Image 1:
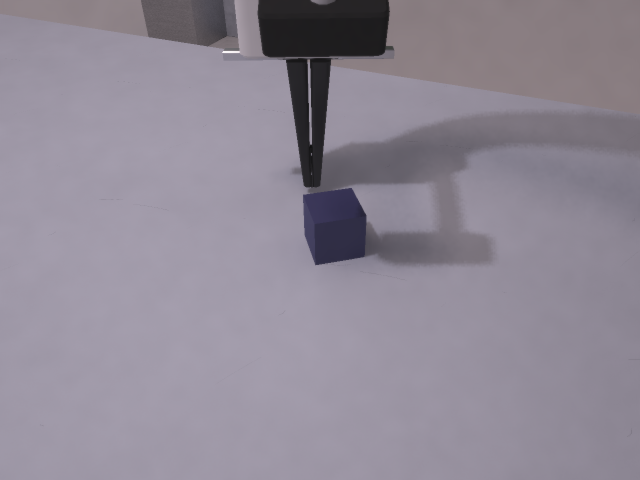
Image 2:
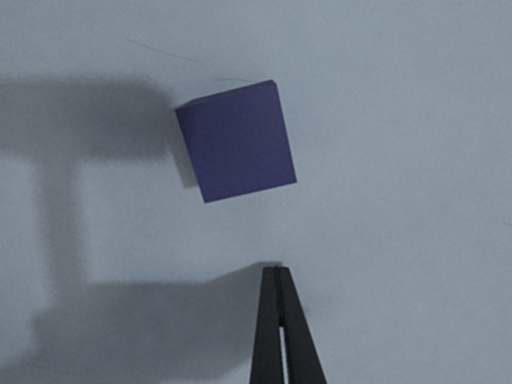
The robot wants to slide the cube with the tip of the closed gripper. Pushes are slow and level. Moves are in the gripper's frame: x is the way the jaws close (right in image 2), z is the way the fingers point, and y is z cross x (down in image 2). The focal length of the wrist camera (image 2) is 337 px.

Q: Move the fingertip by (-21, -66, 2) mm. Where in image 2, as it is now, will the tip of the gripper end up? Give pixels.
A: (228, 135)

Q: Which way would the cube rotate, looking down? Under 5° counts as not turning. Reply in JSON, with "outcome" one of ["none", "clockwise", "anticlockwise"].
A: {"outcome": "clockwise"}

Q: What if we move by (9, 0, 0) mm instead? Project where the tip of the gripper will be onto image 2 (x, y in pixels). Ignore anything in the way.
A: (293, 270)
